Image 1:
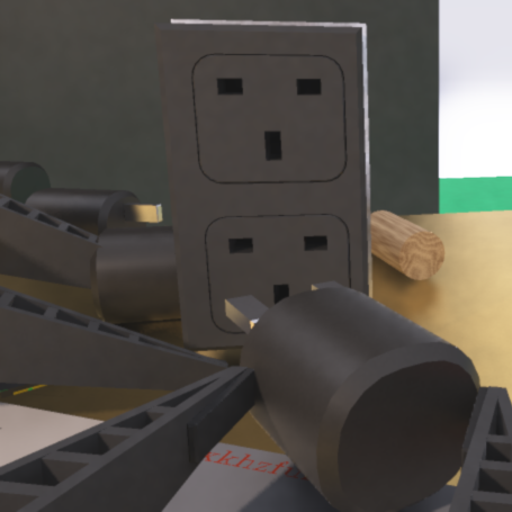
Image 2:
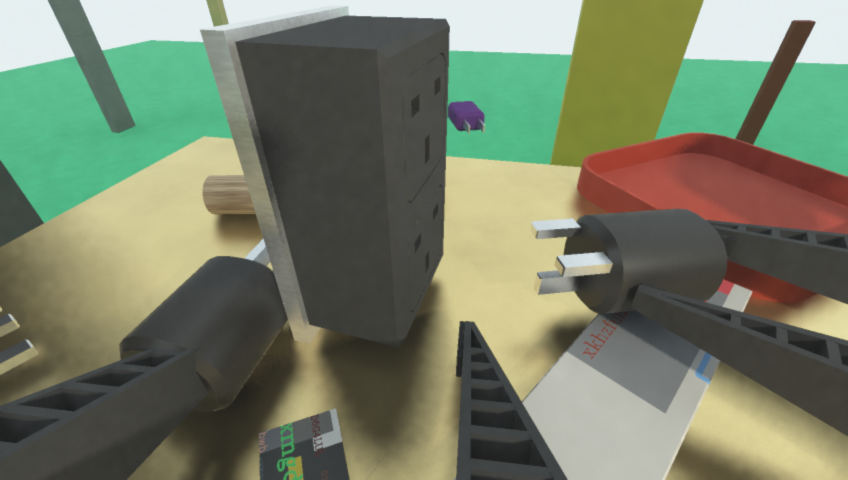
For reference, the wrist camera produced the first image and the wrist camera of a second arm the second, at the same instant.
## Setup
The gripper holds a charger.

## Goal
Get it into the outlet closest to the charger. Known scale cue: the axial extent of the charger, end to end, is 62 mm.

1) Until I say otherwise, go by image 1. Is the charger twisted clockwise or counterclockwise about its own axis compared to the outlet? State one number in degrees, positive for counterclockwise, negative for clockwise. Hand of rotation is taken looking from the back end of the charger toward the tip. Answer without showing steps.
-1

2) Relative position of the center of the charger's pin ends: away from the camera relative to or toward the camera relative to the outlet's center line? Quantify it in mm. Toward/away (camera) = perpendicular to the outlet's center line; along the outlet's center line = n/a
away, 2 mm

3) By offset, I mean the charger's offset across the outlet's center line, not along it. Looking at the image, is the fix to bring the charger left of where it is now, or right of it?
The fix is to bring it left.

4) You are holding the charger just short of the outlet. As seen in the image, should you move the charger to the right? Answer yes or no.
No

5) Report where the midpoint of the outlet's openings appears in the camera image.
(280,274)

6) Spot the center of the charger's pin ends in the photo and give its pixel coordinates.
(282,332)

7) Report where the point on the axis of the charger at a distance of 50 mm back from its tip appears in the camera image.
(382,411)

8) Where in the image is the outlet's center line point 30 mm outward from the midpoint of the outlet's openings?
(272,306)

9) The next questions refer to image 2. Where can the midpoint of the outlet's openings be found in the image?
(427,246)

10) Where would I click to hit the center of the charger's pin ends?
(540,268)

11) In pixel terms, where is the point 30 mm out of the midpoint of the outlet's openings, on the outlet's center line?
(505,261)

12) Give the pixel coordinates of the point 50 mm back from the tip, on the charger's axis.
(663,257)

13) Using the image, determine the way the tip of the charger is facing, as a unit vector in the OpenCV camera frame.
[-0.99, 0.07, -0.14]

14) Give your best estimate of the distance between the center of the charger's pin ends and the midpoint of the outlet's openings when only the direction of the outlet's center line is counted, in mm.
42 mm

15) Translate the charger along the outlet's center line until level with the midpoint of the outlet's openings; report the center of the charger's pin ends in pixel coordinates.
(429,247)

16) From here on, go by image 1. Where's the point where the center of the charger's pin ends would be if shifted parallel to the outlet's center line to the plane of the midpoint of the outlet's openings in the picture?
(292,283)

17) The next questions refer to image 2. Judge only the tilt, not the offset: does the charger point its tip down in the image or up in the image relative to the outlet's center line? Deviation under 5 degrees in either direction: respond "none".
down

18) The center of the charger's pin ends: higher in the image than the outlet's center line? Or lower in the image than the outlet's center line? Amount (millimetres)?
0 mm
